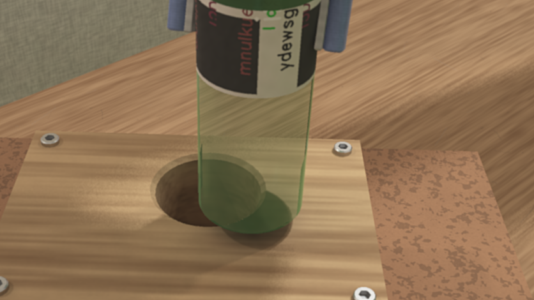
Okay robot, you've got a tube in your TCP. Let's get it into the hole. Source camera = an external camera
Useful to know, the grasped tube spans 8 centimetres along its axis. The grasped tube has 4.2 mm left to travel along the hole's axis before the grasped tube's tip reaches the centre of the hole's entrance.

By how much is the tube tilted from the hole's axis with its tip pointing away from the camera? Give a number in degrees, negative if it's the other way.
0

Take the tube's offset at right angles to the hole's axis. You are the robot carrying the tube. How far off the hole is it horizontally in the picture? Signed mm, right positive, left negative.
+11.1 mm

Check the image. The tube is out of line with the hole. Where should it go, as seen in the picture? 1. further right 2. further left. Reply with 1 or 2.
2

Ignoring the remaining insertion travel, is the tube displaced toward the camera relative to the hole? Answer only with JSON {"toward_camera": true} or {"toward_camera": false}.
{"toward_camera": true}

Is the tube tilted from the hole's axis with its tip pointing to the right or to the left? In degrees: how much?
0°

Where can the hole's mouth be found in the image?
[208, 187]

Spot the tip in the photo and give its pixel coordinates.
[250, 201]

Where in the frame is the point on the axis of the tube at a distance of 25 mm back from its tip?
[253, 120]

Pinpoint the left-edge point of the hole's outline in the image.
[155, 186]

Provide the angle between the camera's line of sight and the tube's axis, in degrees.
49

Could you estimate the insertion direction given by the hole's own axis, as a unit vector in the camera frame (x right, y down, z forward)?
[-0.02, 0.77, 0.63]

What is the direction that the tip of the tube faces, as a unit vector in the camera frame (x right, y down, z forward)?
[-0.02, 0.77, 0.63]

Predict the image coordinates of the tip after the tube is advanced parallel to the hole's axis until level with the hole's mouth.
[249, 213]

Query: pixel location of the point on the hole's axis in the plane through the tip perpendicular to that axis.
[208, 175]

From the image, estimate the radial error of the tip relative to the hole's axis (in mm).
15.0
